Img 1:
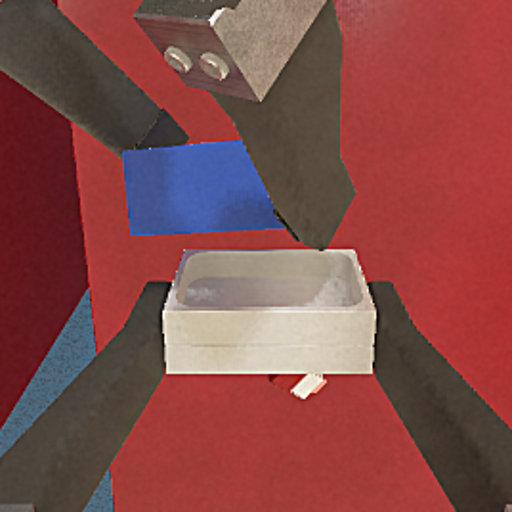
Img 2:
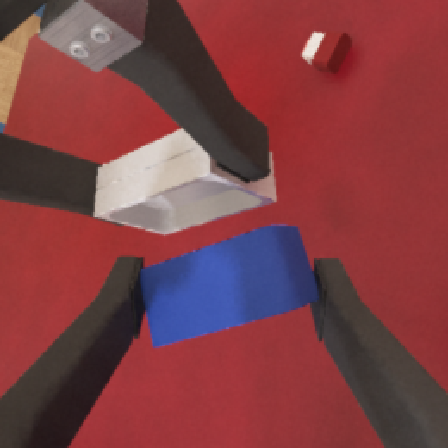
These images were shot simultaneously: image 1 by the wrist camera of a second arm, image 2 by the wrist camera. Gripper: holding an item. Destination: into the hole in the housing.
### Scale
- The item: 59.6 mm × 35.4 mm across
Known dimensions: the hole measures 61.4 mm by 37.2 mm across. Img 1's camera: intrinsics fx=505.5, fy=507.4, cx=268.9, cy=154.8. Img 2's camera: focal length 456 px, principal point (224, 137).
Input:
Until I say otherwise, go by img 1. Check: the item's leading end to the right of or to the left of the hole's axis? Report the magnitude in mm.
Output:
left, 14.8 mm
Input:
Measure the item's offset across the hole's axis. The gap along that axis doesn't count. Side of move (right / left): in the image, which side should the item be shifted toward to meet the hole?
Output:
Right
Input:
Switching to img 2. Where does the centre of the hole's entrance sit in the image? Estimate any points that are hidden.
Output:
(183, 209)
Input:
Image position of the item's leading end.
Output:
(218, 248)
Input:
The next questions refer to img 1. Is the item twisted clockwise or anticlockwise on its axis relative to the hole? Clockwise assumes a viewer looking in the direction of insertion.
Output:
clockwise
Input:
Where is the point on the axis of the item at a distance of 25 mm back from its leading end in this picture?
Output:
(219, 150)
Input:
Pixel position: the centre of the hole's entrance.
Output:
(269, 276)
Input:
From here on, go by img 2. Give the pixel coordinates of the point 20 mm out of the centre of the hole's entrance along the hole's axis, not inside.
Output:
(183, 257)
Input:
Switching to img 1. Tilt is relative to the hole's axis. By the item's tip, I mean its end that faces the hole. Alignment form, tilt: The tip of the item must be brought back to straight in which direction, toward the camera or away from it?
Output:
The tip must be brought back 15° away from the camera.
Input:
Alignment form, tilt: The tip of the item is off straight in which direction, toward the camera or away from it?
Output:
The tip is off straight by 15° toward the camera.
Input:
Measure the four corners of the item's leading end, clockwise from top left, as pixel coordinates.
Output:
(123, 237), (166, 218), (317, 208), (304, 227)
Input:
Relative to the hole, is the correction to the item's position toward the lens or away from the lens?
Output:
Toward the lens
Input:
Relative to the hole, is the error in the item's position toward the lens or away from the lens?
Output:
Away from the lens
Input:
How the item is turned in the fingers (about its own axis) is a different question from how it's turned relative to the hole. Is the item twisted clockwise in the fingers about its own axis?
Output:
no
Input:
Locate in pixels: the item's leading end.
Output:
(226, 222)
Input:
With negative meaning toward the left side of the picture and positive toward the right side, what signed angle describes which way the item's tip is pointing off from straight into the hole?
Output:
+5°
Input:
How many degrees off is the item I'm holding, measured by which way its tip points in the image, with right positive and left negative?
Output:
5°
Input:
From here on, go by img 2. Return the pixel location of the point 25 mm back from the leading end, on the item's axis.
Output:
(236, 314)
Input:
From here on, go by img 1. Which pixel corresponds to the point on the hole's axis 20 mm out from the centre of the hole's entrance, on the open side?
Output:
(269, 223)
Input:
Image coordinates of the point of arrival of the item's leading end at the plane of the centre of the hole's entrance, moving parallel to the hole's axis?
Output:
(227, 270)
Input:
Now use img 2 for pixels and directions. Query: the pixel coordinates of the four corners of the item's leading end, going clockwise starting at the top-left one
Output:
(131, 272), (270, 223), (301, 225), (179, 266)
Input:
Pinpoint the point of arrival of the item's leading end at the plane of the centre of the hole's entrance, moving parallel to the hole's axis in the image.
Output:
(217, 203)
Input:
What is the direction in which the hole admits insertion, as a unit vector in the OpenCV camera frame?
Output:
[-0.04, -0.88, 0.47]
